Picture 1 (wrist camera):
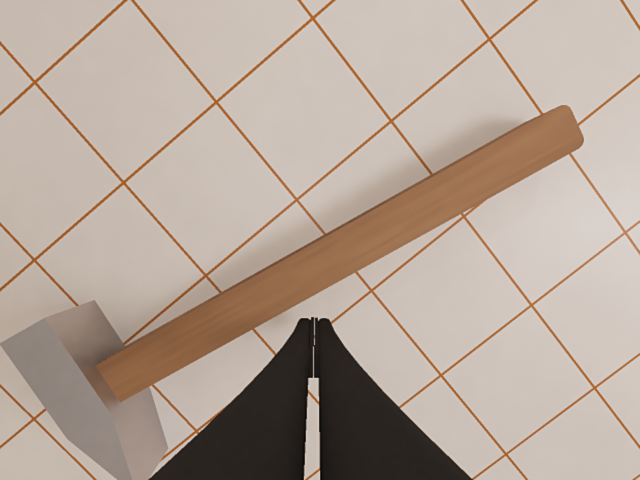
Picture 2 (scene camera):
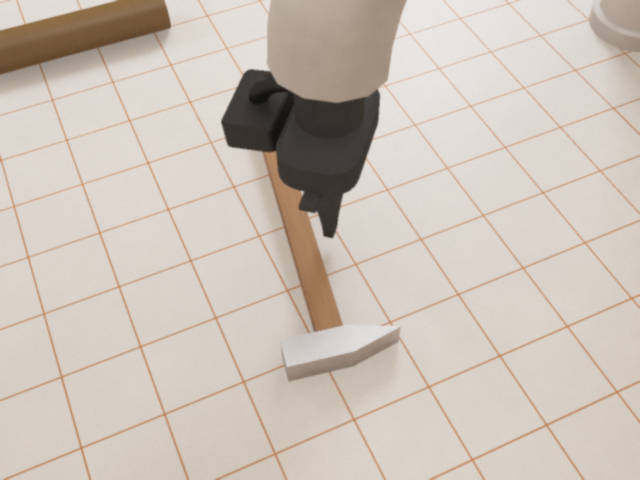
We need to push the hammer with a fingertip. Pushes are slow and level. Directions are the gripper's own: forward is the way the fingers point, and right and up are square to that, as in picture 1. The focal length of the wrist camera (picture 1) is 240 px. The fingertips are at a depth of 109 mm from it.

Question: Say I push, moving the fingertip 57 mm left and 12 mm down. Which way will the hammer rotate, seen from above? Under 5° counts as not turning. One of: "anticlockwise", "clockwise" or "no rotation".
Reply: anticlockwise

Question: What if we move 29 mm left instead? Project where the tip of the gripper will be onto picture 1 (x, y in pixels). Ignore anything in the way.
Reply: (249, 325)

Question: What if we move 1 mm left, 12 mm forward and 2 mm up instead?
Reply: (313, 311)

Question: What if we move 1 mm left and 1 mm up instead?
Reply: (311, 324)

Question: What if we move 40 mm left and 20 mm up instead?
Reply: (225, 281)

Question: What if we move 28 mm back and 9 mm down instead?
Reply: (313, 387)
